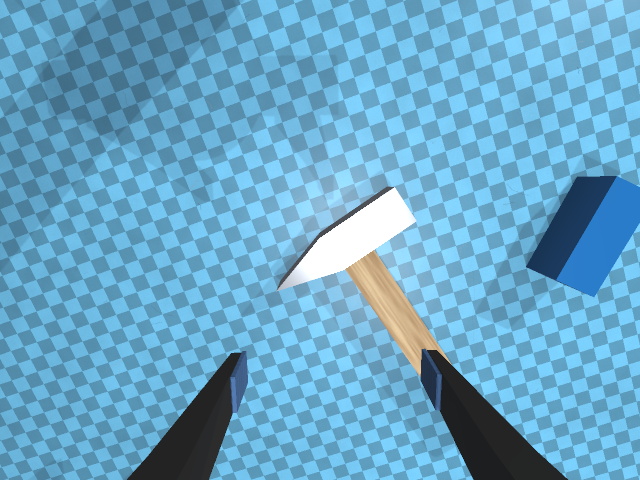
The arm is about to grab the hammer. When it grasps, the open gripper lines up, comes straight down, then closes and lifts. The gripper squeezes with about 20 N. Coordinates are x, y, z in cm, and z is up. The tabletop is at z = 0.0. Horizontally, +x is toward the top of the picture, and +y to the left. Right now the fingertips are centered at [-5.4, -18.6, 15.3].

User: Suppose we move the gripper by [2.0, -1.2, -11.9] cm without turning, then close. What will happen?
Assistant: The fingers miss it, and close on air.

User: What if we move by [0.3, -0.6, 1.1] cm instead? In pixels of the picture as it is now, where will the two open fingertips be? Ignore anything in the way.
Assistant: [258, 373] and [447, 371]
